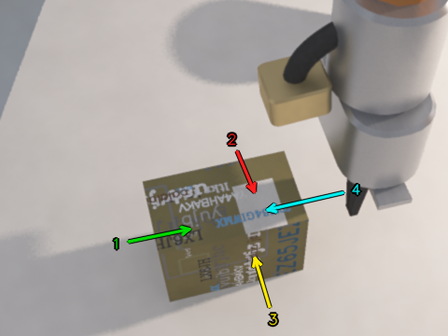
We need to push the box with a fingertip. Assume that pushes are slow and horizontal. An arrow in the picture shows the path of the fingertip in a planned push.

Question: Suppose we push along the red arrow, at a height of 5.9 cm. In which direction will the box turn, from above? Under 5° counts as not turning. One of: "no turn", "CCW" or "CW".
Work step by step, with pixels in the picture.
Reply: The push goes from (237, 151) to (254, 191).
In the picture, it goes mostly down.
The center of mass is at (226, 227). Projected to the push's height, it's at (225, 213).
The push's line passes right of the center of mass.
Pushing down, right of the center of mass, turns it clockwise.
Answer: CW
